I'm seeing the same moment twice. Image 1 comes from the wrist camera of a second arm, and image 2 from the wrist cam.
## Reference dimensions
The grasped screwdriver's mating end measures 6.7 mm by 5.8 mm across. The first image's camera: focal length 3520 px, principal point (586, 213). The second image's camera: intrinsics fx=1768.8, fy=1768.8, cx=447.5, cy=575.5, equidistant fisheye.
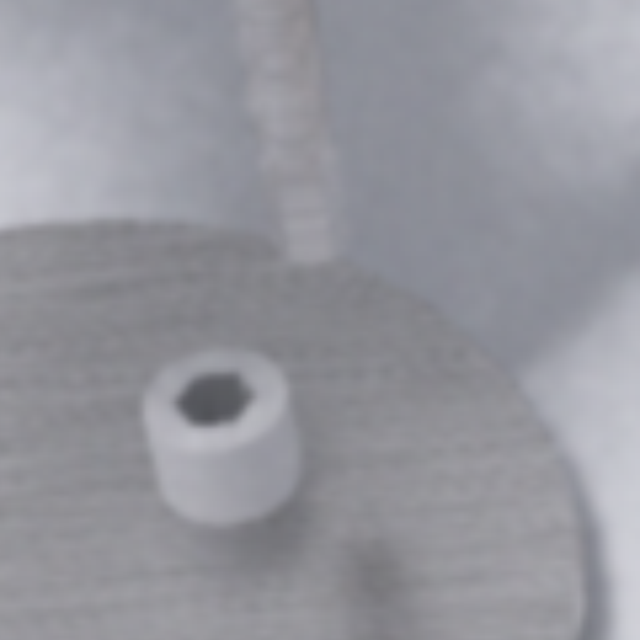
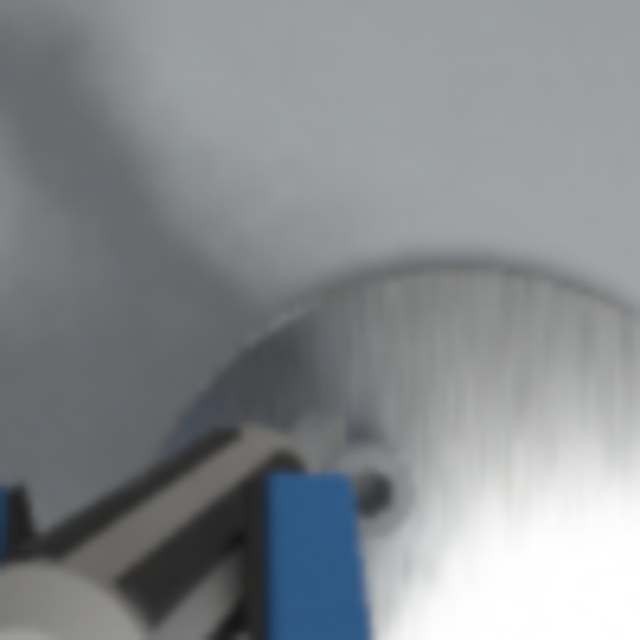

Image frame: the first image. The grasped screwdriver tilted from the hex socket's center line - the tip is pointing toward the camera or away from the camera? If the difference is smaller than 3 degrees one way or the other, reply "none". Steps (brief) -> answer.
If it were straight, the grasped screwdriver would be seen about 48° from end-on
It's seen about 57° from end-on
Its back end leans 57 - 48 = 9° away from the camera, so its tip points toward the camera
Answer: Toward

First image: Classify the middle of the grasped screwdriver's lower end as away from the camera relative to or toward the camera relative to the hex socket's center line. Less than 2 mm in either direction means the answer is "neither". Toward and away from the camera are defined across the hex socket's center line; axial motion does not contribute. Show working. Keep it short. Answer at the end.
Tip at (312, 248), hex socket at (215, 399)
Gap along the axis ≈ 10.9 mm
Pushed straight in, it lands at (330, 340)
Its miss has a component of 34.4 px away from the camera
Scale that way ≈ 8.02 px/mm
Offset = 34.4 / 8.02 = 4.3 mm
Answer: Away

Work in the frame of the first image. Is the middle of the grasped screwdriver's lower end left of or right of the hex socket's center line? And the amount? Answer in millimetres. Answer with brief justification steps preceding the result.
Tip at (312, 248), hex socket at (215, 399)
Gap along the axis ≈ 10.9 mm
Pushed straight in, it lands at (330, 340)
Its miss has a component of 124.4 px right
Scale that way ≈ 11.7 px/mm
Offset = 124.4 / 11.7 = 10.6 mm
Answer: 10.6 mm right

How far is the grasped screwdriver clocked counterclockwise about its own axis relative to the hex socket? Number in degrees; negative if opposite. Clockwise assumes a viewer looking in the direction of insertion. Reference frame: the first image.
0

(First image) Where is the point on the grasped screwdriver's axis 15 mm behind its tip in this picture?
(288, 97)

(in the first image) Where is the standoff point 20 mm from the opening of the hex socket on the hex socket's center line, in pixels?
(176, 226)

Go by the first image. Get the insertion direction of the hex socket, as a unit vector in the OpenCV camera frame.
[0.08, 0.74, 0.67]

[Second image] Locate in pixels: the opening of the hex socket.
(369, 494)

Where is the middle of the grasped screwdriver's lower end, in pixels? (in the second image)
(324, 432)

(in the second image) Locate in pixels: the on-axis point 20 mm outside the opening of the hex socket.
(375, 518)

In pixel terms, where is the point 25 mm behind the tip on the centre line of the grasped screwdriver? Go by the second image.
(295, 458)

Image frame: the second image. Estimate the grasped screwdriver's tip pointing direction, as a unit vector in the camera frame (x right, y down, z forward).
[0.07, -0.20, 0.98]

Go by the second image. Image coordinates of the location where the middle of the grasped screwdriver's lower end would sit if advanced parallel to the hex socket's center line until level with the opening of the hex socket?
(323, 422)

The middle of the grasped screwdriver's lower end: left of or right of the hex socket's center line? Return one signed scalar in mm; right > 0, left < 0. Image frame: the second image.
-6.0

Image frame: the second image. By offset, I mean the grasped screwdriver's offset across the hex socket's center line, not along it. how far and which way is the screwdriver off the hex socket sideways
6.0 mm left
